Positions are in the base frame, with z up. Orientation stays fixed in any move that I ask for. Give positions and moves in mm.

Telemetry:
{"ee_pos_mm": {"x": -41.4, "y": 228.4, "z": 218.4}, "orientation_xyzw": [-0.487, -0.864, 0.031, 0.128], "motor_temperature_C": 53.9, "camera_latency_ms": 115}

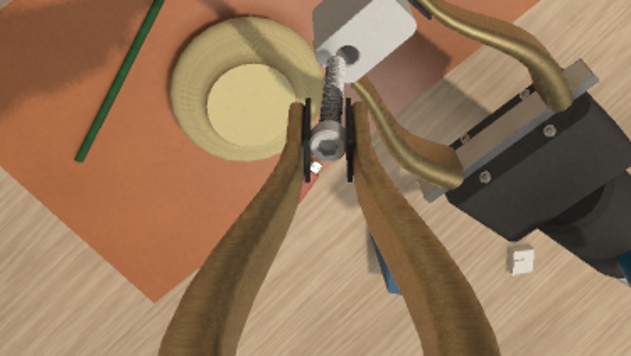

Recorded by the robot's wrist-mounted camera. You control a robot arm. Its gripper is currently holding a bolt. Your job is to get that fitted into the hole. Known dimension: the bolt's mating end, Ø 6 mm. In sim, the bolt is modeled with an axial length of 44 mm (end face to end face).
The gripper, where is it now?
{"x": -41.4, "y": 228.4, "z": 218.4}

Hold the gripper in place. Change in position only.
{"x": 0.0, "y": 0.0, "z": 0.0}
